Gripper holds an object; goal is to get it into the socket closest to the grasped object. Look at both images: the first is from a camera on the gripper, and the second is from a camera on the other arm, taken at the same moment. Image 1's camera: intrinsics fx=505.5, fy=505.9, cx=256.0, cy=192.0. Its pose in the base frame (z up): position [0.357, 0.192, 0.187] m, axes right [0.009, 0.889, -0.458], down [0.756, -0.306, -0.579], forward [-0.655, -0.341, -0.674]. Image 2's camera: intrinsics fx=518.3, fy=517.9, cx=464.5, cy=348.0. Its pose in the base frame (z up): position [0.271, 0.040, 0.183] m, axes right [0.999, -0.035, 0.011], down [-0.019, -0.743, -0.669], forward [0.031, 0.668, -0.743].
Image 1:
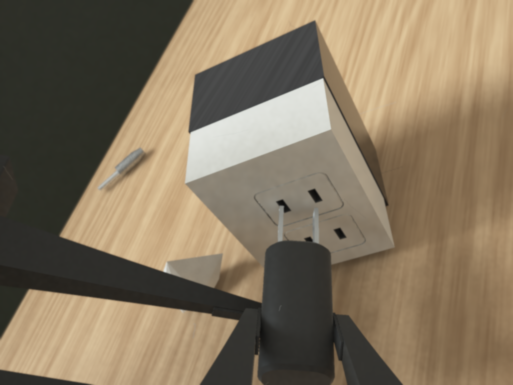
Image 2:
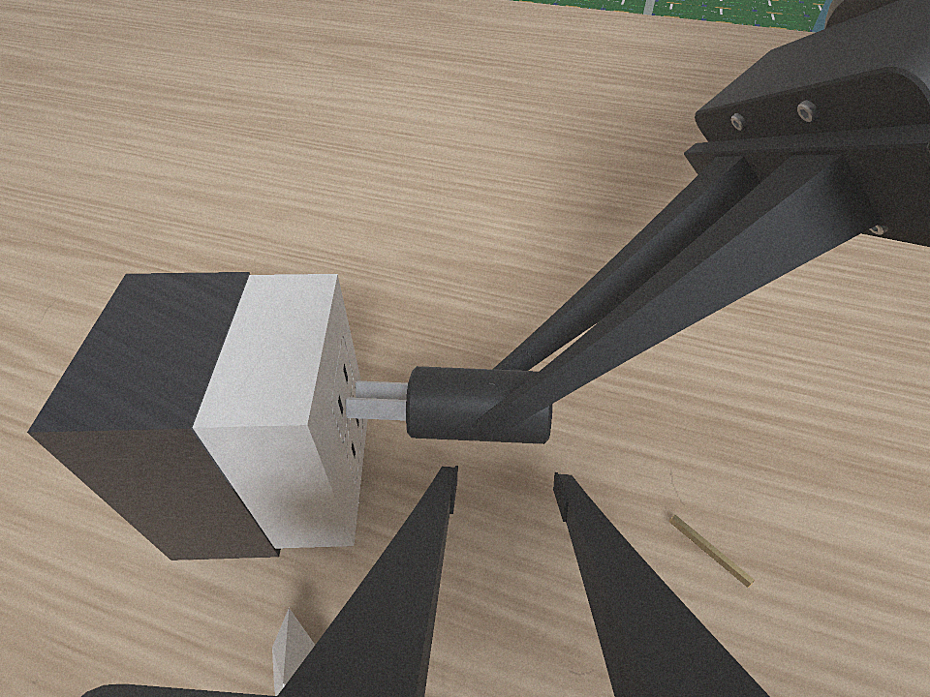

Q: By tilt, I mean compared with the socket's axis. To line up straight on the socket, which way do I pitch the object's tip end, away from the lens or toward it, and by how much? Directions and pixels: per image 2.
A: Toward the lens, 3°
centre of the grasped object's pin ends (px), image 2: (351, 398)
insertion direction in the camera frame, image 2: [-1.00, 0.02, -0.03]
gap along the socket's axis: 2.2 mm
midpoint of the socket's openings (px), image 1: (299, 201)
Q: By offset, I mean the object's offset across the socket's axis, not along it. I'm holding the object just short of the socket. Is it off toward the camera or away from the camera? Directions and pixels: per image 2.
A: It's off away from the camera.
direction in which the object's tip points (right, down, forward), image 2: [-1.00, -0.04, 0.02]
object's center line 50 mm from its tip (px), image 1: (296, 340)
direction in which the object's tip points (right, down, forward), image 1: [0.07, -0.78, 0.63]
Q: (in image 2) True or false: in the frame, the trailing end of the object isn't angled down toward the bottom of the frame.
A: False
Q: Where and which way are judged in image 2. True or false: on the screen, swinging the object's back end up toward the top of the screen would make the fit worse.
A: False
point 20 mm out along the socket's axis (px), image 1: (303, 245)
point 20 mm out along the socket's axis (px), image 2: (406, 387)
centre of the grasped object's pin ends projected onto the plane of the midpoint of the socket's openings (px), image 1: (298, 206)
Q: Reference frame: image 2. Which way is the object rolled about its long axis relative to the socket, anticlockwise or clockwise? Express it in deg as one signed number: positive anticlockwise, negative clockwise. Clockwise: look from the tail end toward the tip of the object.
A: -28
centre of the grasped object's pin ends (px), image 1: (298, 211)
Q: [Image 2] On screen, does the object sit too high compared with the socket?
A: No
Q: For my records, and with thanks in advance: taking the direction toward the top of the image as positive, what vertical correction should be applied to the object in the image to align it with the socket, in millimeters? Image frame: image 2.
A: +3.0 mm
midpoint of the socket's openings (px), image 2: (343, 389)
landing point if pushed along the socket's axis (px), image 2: (344, 398)
